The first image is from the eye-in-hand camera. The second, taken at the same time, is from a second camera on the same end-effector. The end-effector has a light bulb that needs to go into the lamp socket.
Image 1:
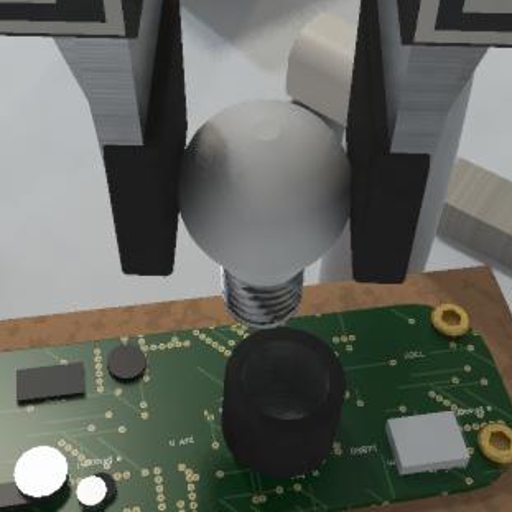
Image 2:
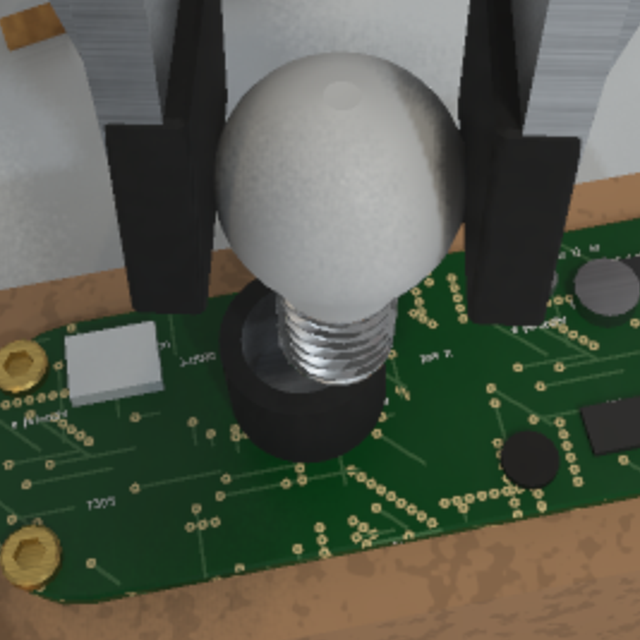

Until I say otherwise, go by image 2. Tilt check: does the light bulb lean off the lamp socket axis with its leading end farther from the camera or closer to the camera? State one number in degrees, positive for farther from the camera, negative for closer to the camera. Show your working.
If it were straight, the light bulb would be seen about 27° from end-on
It's seen about 32° from end-on
Its rear end leans 32 - 27 = 5° farther from the camera, so its leading end points closer to the camera
So: -5
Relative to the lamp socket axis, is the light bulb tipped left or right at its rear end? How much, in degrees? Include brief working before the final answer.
Leading end at [336, 336]
30 mm back along its center line: [340, 149]
If it were straight, that would be at [321, 172]
The difference has a component of 22.2 px right
At about 11.7 px/mm, that's 22.2 / 11.7 = 1.9 mm
Its rear end leans asin(1.9 / 30) = 4° that way, so its leading end points left
So: Right, 4°
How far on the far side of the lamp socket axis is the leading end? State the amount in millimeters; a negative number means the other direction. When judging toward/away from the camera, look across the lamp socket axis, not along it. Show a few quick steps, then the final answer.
Image 2: leading end at [336, 336], lamp socket at [301, 337]
Image 1: leading end at [261, 295], lamp socket at [285, 378]
Let g be the gap along the axis, d the offset away from image 2's camera, and s the offset to the right in image 2
s ≈ 3.7 mm
In image 2 it looks -0.3 mm out along the axis: 0.46 g + 0.89 d - 0.02 s = -0.3
In image 1 it looks 11.0 mm out along the axis: 0.53 g - 0.82 d - 0.22 s = 11.0
Solving: g = 12.2 mm, d = -6.5 mm
So: -6.5
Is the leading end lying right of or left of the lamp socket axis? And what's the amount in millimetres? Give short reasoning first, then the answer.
Leading end at [336, 336], lamp socket at [301, 337]
Gap along the axis ≈ 12.2 mm
Pushed straight in, it lands at [340, 388]
Its miss has a component of 33.7 px right
Scale that way ≈ 9.13 px/mm
Offset = 33.7 / 9.13 = 3.7 mm
So: Right, 3.7 mm
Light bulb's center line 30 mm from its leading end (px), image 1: [265, 167]
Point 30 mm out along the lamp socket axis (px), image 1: [304, 253]
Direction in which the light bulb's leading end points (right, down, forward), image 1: [0.02, 0.68, 0.73]
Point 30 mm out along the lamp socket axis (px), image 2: [282, 190]
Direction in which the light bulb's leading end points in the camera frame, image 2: [0.02, 0.68, 0.73]
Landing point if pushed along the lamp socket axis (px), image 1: [256, 342]
